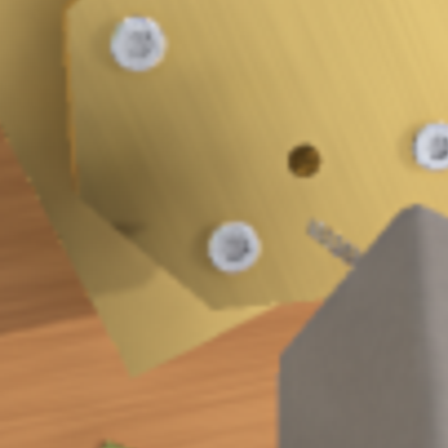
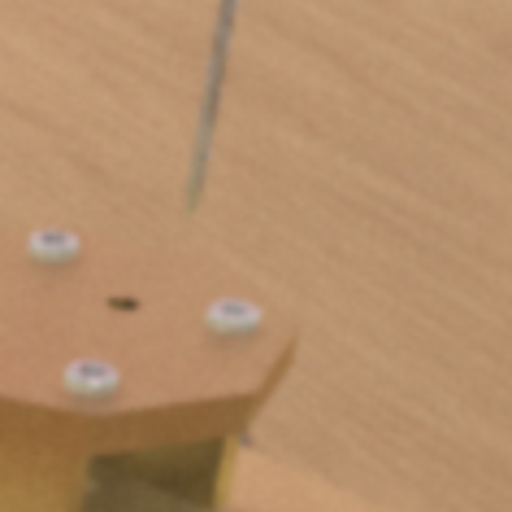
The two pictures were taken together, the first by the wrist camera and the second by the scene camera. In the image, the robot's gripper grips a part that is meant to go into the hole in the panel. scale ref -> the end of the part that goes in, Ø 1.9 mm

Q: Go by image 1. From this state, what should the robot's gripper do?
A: Move the part 2.9 mm right and 4.6 mm up in the image. Then push it straight in.
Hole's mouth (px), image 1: [304, 161]
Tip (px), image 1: [306, 222]
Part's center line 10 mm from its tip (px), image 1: [332, 241]
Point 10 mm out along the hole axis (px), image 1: [328, 175]
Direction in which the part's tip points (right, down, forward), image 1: [-0.37, -0.21, 0.90]
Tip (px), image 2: [188, 217]
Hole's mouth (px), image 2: [123, 303]
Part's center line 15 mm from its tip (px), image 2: [212, 91]
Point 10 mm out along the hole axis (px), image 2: [137, 223]
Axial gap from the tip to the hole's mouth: 11.3 mm
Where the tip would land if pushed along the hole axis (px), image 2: [171, 308]
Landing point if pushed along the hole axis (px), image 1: [280, 202]
